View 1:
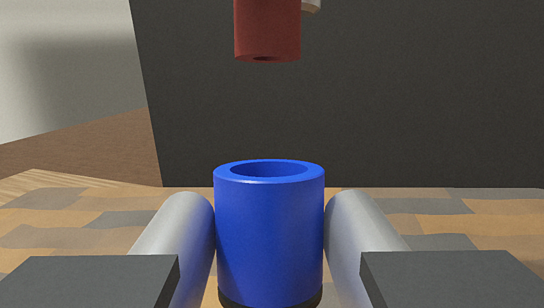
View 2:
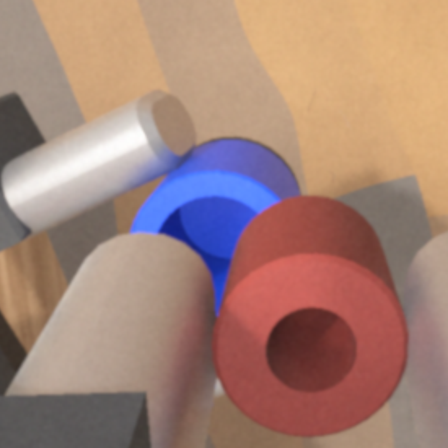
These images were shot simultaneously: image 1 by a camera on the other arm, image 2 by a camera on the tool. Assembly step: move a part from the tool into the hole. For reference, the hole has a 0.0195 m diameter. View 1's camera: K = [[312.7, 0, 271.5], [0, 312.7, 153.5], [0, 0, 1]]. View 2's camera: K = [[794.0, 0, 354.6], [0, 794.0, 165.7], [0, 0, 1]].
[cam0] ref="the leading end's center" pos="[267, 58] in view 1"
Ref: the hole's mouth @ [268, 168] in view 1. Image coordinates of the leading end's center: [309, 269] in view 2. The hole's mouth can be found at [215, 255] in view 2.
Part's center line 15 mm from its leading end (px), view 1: [267, 3]
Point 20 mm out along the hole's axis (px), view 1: [268, 86]
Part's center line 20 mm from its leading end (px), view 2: [311, 337]
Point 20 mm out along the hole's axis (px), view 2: [198, 301]
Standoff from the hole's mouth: 28.7 mm
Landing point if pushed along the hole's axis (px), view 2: [308, 209]
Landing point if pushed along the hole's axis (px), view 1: [268, 157]
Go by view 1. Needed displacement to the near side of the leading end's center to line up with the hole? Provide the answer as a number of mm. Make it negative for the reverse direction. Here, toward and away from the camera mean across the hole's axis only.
16.5
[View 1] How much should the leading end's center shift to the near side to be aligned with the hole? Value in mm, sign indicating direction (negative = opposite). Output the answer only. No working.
16.5
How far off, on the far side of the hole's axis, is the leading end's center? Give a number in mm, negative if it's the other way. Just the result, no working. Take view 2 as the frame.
-10.0
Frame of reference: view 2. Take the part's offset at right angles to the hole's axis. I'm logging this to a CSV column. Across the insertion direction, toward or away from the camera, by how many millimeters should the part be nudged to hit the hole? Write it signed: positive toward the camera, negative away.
-10.0
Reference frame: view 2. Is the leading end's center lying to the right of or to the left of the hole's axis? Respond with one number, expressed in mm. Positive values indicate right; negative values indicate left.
13.2
